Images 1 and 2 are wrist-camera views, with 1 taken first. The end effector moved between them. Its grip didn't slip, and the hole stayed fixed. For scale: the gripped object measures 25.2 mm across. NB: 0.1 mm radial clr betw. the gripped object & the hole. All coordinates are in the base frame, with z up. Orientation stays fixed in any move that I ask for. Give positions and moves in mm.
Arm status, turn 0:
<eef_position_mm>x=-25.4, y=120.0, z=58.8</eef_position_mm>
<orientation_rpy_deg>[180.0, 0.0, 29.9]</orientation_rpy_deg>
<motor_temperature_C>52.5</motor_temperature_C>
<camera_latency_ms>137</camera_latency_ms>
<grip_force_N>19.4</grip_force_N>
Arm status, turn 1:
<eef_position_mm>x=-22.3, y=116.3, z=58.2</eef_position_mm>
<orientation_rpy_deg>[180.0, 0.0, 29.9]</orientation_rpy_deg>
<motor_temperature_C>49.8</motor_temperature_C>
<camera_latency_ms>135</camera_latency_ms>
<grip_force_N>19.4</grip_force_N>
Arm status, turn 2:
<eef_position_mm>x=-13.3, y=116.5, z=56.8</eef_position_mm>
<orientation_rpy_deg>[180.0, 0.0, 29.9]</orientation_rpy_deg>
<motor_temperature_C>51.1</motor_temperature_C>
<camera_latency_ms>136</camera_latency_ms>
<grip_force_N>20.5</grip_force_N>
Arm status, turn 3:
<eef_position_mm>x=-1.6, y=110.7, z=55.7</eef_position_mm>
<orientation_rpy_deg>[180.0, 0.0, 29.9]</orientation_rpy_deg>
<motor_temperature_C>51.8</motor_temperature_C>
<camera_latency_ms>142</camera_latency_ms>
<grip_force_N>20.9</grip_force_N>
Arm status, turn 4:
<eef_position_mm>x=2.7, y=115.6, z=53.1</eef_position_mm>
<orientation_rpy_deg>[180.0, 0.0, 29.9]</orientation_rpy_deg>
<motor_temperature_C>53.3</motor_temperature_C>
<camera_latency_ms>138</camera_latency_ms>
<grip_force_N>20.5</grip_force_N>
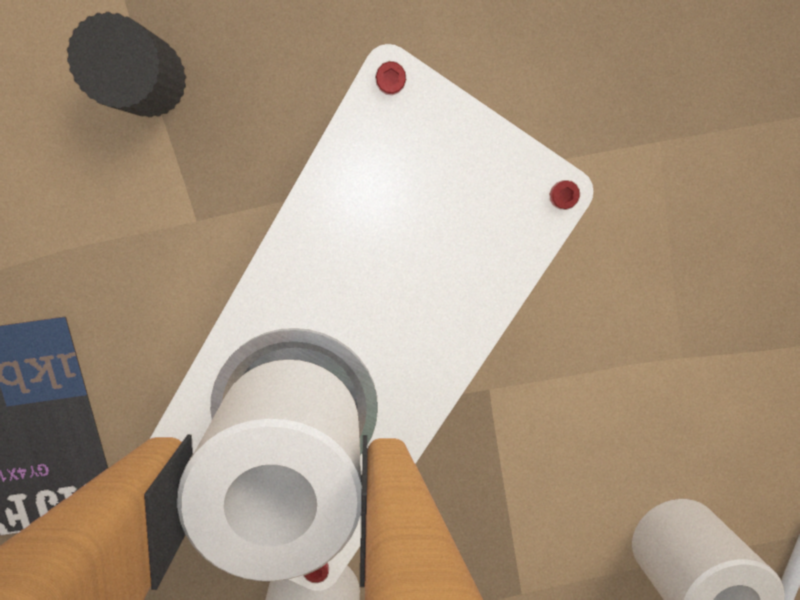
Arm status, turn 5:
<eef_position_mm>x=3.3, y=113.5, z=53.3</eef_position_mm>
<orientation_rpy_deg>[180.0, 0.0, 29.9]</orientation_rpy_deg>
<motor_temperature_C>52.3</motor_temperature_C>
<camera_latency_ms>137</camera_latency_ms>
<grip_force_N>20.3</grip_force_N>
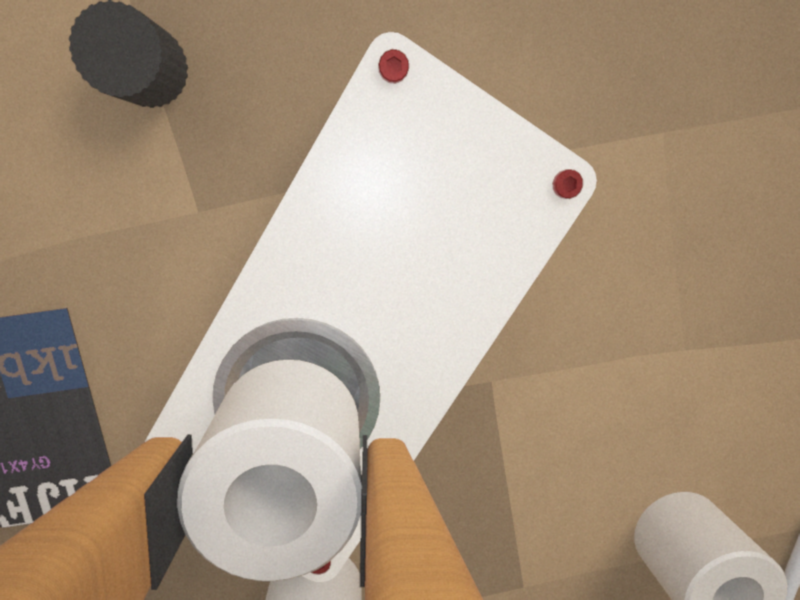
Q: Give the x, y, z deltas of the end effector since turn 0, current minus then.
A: x=28.7, y=-6.5, z=-5.5

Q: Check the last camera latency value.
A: 137 ms

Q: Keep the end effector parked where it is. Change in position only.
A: x=0.0, y=0.0, z=0.0
